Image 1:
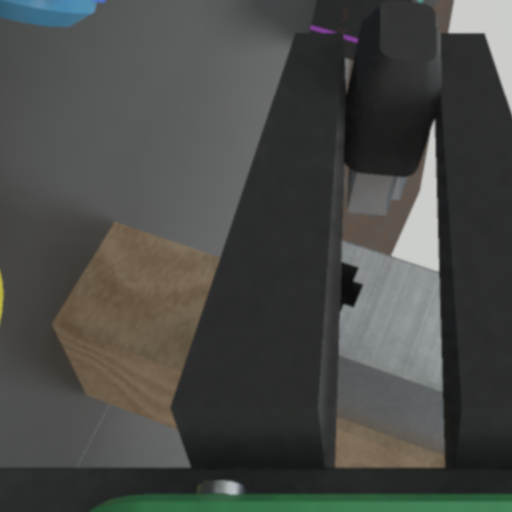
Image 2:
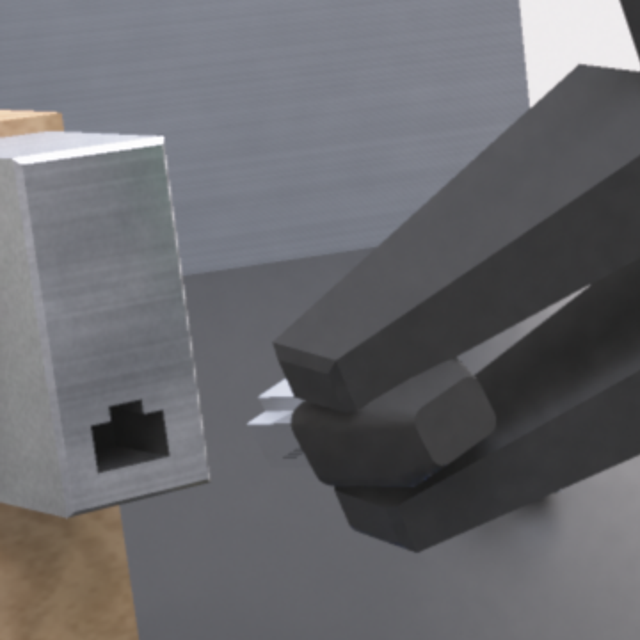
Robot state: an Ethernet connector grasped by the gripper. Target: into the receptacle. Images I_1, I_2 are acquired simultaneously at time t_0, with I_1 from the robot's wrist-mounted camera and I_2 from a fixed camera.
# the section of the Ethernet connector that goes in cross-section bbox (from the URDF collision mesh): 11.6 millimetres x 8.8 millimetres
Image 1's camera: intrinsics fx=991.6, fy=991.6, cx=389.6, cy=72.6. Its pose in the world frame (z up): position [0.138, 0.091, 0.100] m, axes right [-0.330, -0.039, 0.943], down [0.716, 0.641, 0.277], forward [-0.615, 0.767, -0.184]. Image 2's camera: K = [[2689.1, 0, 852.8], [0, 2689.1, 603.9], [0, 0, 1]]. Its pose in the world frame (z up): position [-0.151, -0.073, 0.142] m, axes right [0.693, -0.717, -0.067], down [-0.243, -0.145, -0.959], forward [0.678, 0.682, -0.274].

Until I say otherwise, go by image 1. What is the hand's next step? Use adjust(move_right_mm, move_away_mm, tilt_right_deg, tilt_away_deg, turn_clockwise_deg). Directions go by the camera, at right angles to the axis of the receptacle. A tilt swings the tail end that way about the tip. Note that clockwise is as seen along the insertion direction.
adjust(-6.3, 2.7, -7, 0, 19)
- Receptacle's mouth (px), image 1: (332,287)
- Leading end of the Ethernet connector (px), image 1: (367,185)
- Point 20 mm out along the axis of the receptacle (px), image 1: (331,236)
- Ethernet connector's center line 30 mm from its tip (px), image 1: (396,74)
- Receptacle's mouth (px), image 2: (130,441)
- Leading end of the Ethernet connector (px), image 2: (289,423)
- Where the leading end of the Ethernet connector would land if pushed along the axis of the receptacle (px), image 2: (126,395)
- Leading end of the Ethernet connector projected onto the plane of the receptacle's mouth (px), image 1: (362,299)
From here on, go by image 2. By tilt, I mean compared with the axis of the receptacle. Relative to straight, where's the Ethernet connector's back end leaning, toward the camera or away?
It's leaning toward the camera.
